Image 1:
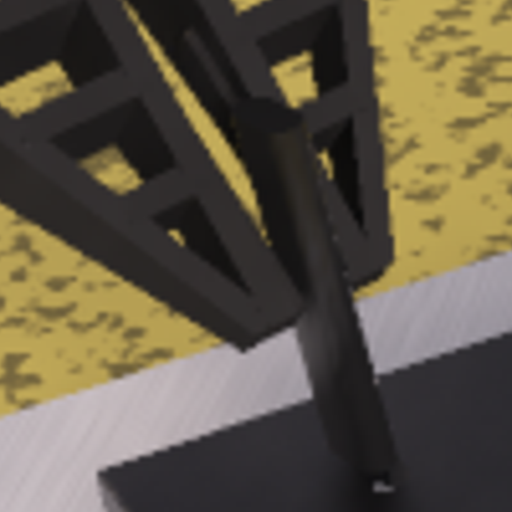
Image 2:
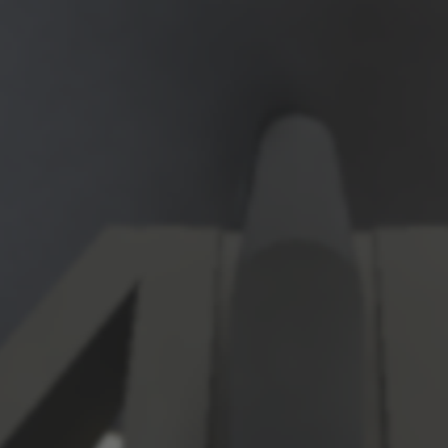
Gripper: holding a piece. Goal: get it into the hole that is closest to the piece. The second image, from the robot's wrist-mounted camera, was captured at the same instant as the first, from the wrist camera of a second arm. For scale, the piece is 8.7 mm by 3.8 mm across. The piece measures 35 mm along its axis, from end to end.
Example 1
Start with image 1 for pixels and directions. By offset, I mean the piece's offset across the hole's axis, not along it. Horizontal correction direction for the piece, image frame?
right

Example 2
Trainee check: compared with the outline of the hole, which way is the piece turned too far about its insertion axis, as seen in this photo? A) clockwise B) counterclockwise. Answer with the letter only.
B

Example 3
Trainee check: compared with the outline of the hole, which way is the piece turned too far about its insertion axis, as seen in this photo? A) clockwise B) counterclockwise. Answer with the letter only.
B

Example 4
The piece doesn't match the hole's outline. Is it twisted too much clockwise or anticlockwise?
anticlockwise

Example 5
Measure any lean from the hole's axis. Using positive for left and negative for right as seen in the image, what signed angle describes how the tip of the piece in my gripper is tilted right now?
-5°
